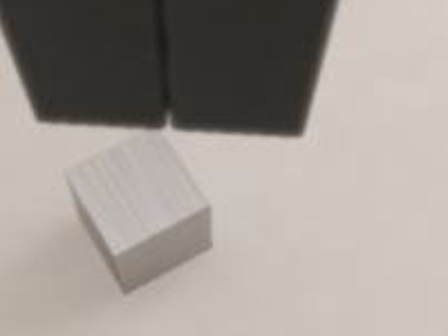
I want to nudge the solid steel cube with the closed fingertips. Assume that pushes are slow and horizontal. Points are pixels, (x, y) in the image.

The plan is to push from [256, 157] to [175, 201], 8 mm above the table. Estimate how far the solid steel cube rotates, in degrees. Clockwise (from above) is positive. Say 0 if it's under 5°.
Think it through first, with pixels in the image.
In the image, it goes mostly left.
The center of mass is at [140, 210]. Projected to the push's height, it's at [142, 219].
The push's line passes through the center of mass.
Pushing left, through the center of mass, slides it with almost no turn.
Answer: 0
